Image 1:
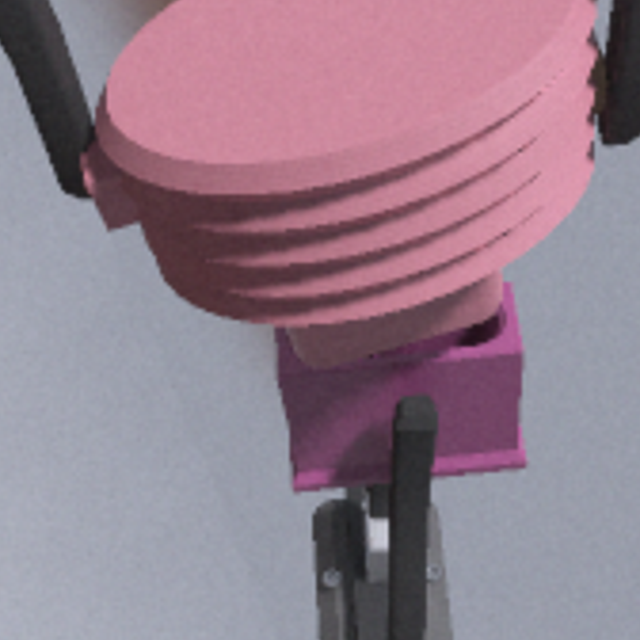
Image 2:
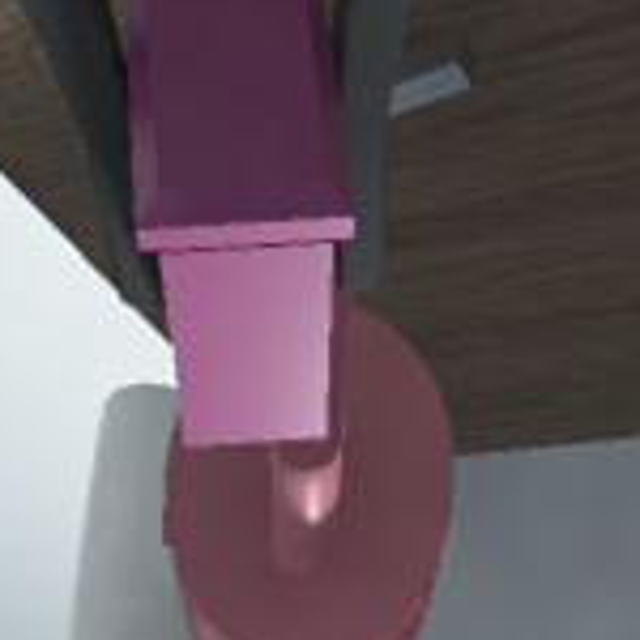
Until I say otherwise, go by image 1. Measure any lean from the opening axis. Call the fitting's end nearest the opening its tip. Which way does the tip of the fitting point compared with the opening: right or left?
Right

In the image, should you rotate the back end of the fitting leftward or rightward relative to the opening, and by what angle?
Rightward, 5°

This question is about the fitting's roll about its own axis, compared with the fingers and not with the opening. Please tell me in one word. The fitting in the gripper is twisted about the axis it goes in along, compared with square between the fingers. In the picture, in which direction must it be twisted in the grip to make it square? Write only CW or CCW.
CW

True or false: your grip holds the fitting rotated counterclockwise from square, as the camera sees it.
True

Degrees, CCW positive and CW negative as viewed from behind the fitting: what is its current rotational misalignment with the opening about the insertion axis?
9°

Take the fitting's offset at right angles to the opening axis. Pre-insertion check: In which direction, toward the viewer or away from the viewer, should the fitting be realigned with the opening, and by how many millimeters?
Away from the viewer, 7.6 mm

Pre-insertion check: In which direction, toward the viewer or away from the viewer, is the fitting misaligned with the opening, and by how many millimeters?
Toward the viewer, 7.6 mm

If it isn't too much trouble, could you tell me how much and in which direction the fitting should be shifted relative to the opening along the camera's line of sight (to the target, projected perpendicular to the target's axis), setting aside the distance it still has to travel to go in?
7.6 mm away from the camera
